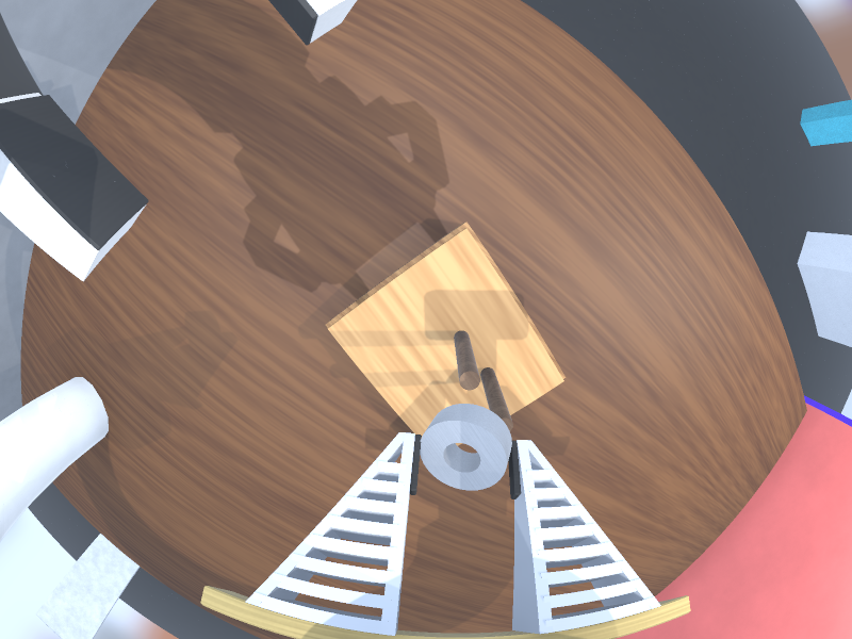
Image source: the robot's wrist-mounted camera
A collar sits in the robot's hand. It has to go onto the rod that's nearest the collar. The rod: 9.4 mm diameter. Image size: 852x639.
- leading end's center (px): [470, 439]
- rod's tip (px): [469, 380]
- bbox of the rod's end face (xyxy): [459, 371, 480, 390]
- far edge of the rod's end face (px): [471, 390]
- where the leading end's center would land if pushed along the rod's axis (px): [462, 381]

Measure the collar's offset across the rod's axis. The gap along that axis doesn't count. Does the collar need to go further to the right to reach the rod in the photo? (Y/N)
Y

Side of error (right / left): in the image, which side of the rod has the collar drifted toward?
Left

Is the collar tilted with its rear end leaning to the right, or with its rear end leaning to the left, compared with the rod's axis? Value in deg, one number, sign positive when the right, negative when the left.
-18.9

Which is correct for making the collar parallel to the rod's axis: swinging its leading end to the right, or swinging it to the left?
left
